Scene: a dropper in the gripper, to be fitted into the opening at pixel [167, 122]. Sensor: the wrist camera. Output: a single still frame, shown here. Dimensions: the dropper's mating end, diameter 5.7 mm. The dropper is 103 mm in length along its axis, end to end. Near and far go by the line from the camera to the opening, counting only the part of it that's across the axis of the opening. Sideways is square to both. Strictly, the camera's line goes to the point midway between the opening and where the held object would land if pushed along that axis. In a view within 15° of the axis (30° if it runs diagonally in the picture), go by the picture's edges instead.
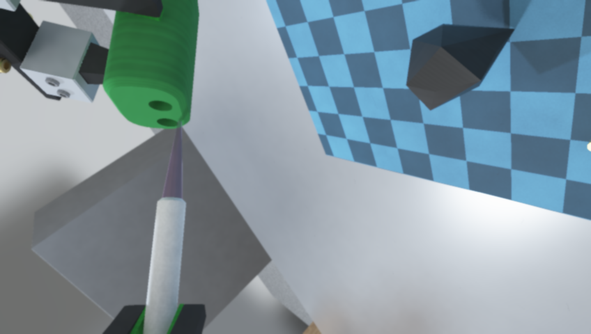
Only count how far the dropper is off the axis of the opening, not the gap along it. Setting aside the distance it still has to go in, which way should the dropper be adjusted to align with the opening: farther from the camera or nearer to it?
Farther
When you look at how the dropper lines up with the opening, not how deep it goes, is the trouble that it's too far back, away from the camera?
No
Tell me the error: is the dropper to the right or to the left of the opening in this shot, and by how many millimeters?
To the right, 4 millimeters
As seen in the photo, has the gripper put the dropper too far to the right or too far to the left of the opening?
It has put it too far to the right.
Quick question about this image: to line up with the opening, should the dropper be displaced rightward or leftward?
It should be displaced leftward.
